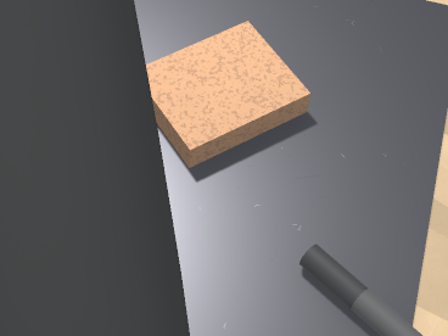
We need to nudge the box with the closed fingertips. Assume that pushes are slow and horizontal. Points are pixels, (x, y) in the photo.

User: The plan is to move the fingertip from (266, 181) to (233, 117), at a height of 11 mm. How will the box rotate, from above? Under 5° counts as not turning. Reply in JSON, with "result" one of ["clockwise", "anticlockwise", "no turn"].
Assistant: {"result": "no turn"}
